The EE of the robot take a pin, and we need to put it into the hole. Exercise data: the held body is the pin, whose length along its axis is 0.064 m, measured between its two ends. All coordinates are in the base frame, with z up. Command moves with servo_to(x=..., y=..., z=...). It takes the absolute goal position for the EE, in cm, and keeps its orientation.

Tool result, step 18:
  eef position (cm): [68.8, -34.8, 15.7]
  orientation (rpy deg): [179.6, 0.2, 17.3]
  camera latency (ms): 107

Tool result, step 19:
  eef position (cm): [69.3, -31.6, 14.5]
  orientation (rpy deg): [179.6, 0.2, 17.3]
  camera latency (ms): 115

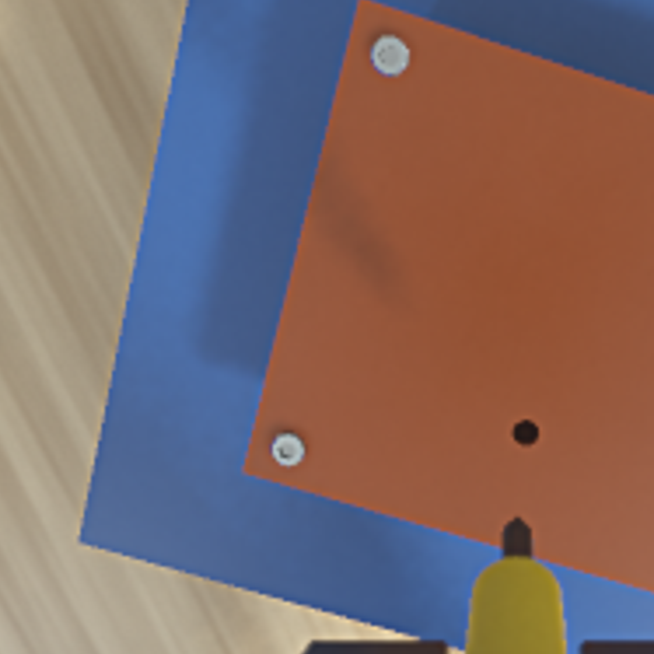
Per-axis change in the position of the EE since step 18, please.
[0.5, 3.2, -1.2]
